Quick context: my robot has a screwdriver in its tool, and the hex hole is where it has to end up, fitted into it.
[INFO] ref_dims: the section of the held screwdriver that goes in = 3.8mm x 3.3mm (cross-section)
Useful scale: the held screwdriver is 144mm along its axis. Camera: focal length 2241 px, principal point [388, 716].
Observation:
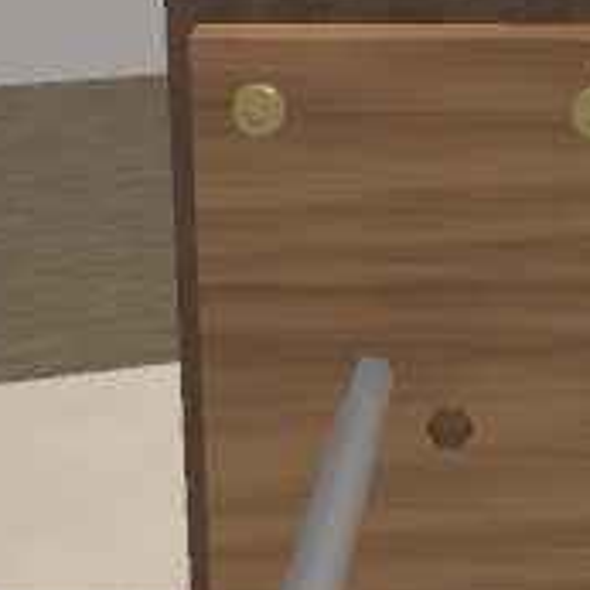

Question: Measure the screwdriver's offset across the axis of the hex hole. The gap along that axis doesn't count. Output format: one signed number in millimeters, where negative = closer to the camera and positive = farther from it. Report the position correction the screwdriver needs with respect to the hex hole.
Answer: 4.4
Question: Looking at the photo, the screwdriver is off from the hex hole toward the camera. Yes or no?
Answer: Yes
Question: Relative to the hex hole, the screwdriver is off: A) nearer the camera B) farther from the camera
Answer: A
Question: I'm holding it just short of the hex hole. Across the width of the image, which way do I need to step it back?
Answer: To the right.
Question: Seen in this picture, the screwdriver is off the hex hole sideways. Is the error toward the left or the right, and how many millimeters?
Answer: Toward the left, 6.9 mm
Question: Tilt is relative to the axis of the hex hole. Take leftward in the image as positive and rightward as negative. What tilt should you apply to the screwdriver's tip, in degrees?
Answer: 3.0°
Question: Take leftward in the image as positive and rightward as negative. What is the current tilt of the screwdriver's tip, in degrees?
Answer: -3.0°
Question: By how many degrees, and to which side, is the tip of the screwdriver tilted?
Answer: 3.0° to the right
